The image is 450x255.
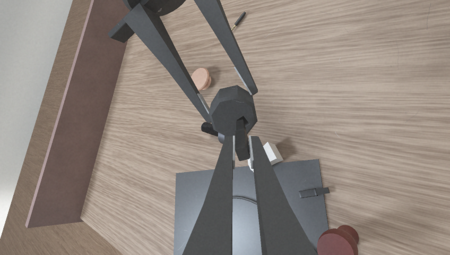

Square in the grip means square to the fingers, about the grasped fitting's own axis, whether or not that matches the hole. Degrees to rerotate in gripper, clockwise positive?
+16°
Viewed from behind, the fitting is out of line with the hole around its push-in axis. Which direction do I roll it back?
Counterclockwise
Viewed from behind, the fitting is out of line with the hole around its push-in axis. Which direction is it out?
Clockwise
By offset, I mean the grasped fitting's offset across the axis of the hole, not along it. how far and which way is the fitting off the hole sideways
2 mm left
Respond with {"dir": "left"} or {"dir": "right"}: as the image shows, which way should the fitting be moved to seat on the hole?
{"dir": "right"}
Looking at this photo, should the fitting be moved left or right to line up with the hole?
It should be moved right.
